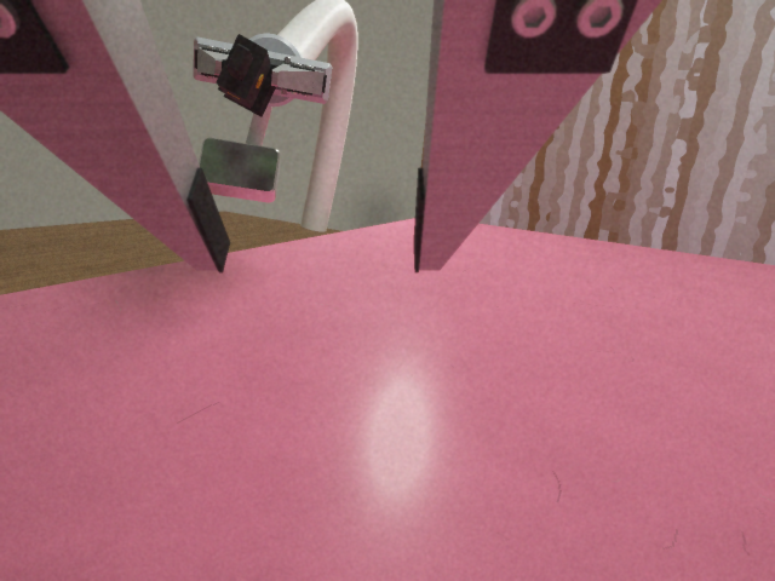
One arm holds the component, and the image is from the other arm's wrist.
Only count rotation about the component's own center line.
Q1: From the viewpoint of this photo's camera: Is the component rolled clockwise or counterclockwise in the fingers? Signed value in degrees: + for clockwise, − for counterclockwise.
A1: 19
